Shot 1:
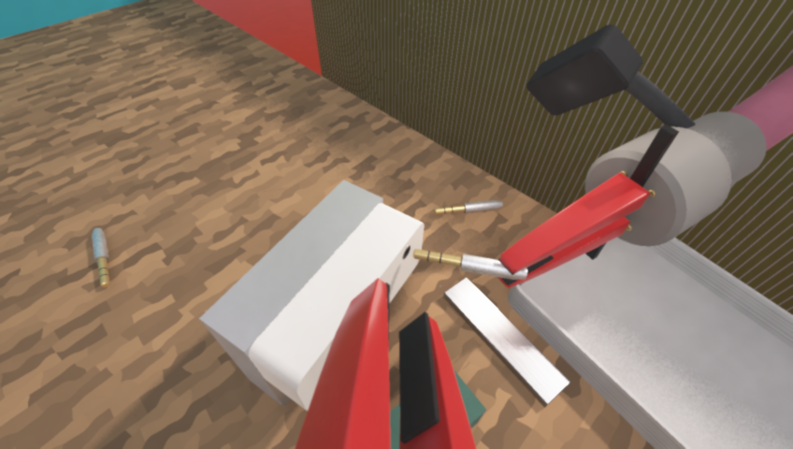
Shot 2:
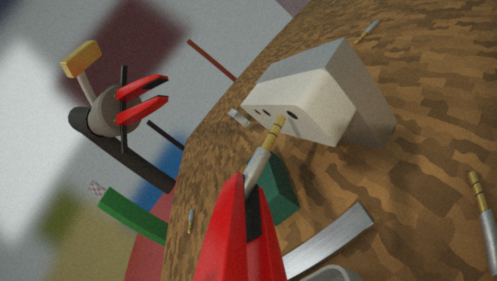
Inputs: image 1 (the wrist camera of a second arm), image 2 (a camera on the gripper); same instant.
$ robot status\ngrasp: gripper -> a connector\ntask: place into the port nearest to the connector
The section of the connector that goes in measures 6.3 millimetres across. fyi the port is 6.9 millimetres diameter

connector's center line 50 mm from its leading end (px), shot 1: [495, 268]
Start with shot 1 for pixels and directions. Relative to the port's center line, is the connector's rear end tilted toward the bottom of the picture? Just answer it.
no
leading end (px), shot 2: [282, 116]
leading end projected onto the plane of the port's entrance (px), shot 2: [286, 110]
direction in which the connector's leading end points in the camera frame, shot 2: [0.48, -0.78, 0.39]
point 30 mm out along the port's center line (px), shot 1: [448, 274]
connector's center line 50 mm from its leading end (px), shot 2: [249, 178]
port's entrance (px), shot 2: [292, 115]
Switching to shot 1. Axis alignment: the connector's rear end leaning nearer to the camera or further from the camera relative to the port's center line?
further
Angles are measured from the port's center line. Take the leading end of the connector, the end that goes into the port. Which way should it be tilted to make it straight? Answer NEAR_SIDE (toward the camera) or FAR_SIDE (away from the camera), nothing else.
FAR_SIDE
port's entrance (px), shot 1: [406, 252]
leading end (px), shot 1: [413, 253]
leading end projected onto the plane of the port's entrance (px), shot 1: [405, 249]
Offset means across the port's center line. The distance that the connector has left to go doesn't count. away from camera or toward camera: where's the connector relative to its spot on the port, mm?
toward camera, 4.7 mm
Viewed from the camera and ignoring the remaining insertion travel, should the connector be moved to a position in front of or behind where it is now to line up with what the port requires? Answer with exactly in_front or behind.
behind
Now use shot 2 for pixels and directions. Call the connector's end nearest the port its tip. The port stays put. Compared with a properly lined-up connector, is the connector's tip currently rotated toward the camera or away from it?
The tip is rotated 18.1° away from the camera.
